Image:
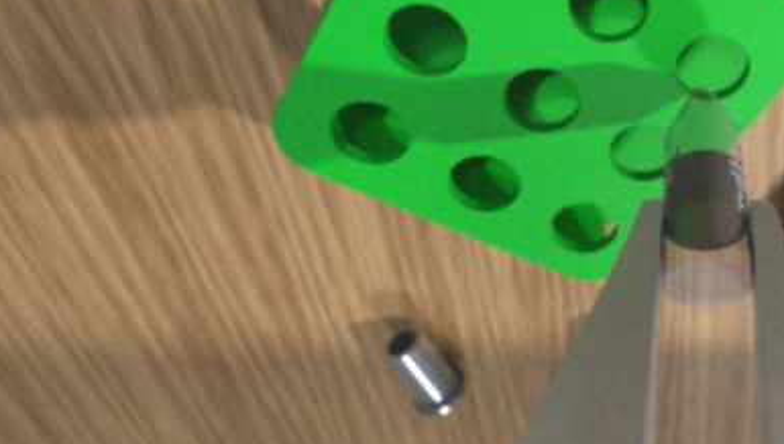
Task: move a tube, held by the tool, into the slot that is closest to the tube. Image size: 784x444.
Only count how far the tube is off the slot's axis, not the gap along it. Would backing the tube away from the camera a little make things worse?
Yes
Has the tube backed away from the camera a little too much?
Yes
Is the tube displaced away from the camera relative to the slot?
Yes
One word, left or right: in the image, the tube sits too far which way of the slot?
left
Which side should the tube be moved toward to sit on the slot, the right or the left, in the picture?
right
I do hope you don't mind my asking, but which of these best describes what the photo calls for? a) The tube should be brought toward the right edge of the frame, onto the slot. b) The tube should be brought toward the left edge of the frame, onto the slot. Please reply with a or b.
a
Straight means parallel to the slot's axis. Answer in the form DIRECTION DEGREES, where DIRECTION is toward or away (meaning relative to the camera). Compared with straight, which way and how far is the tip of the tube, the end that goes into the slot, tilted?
toward 12
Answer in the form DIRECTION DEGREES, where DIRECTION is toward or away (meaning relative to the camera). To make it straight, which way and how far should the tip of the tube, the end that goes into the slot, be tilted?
away 12
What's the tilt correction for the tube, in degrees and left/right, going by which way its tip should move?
7° left
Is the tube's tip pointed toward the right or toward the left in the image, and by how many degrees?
Toward the right, 7°
